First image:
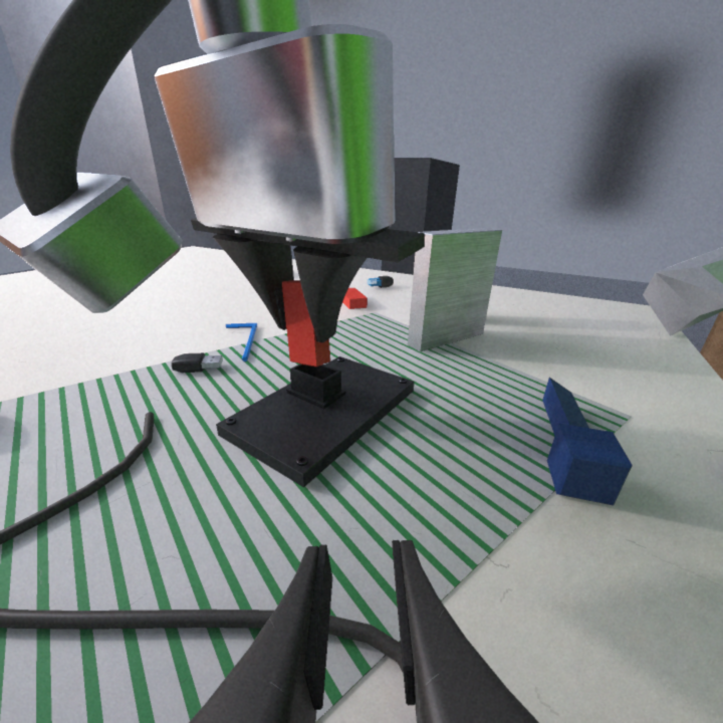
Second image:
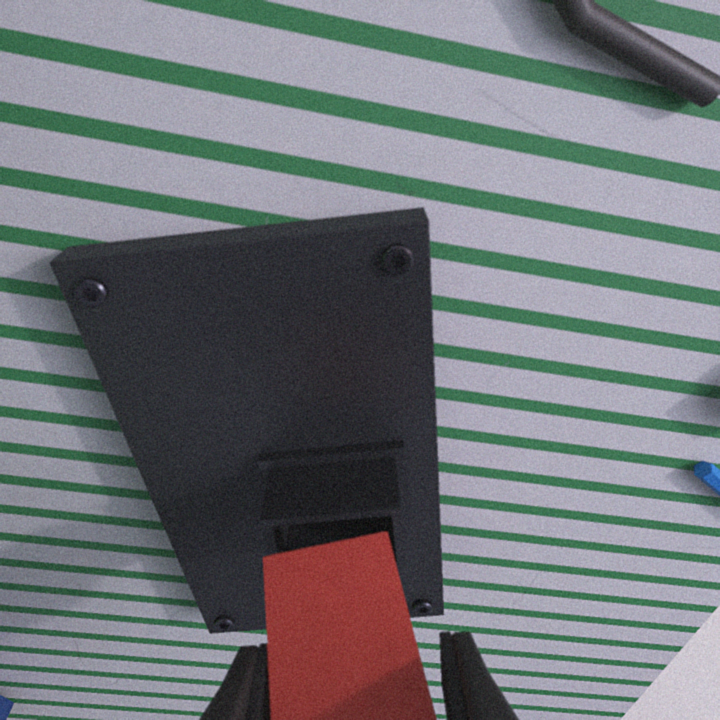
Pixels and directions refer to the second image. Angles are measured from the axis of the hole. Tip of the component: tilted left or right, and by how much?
Left by 10°
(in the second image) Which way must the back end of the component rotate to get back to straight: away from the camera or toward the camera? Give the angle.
Toward the camera, 5°
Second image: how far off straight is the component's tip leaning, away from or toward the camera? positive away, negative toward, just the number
-5°
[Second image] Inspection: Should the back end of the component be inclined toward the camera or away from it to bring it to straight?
The back end should be inclined 5° toward the camera.
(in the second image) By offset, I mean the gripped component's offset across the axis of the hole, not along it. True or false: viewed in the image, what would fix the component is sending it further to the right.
True
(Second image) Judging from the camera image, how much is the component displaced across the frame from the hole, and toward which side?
1.1 mm toward the left
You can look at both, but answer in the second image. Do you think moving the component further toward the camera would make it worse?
Yes
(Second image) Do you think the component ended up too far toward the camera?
Yes
